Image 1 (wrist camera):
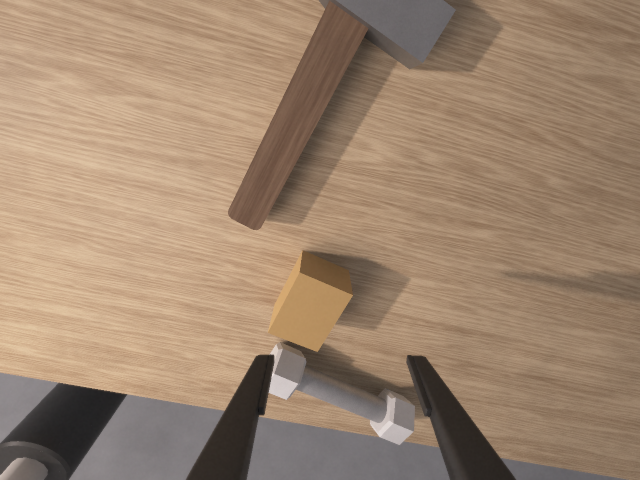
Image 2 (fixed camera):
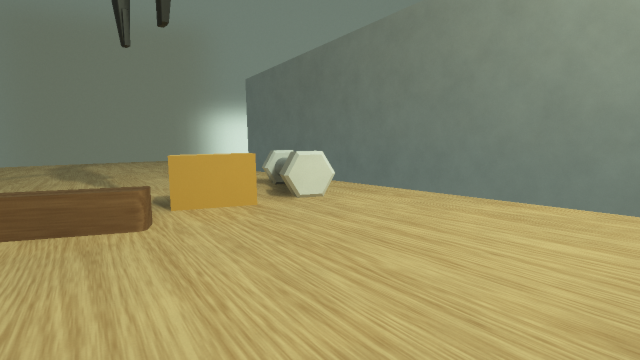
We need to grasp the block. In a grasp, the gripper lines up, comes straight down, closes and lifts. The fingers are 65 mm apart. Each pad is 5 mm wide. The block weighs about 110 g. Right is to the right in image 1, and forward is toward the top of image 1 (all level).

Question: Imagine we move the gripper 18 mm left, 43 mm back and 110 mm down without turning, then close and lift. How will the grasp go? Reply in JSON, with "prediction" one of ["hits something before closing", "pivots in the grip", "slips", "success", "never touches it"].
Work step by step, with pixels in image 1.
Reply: Open fingertips: [275, 302] and [349, 302]
Their height above the table: 22 mm
Way in: clear.
The fingers overlap it by 19 mm from their tips.
Width at the pads: 53 mm
Once gripped, the pads press on it about 25° from head-on.
Weight: about 110 g
Center of mass: [309, 300], 1 mm horizontally from the middle of where it's gripped
The pads can hold that.
Answer: {"prediction": "success"}
